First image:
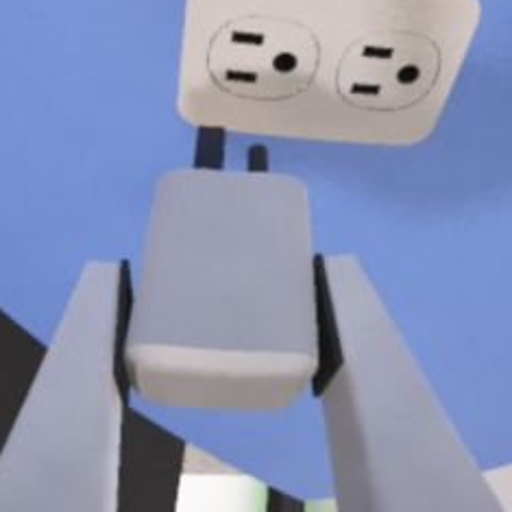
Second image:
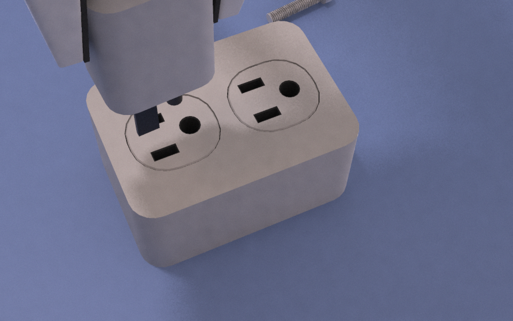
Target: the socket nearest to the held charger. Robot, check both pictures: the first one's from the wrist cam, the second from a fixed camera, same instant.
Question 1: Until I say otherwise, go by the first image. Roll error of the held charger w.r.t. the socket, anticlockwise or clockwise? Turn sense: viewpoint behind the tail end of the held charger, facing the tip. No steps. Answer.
anticlockwise
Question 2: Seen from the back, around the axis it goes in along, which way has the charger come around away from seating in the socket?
Counterclockwise
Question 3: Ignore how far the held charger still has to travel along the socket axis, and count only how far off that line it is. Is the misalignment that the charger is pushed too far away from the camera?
Yes
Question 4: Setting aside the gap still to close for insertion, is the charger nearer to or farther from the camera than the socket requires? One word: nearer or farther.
farther
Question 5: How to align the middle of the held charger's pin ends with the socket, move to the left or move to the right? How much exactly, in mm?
7 mm right
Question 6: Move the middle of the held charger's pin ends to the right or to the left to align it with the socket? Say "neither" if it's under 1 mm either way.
right
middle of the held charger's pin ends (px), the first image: (232, 148)
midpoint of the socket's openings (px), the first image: (263, 60)
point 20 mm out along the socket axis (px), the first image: (264, 109)
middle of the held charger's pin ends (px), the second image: (155, 107)
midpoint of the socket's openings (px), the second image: (172, 131)
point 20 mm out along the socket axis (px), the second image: (168, 94)
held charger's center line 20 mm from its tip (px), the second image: (149, 63)
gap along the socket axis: 27 mm
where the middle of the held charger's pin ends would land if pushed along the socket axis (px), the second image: (162, 156)
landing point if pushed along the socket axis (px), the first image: (236, 79)
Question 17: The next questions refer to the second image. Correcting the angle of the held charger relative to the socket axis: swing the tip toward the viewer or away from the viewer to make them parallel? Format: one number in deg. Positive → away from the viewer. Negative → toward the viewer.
1
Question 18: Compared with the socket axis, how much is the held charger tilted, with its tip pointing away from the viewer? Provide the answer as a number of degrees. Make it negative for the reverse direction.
-1
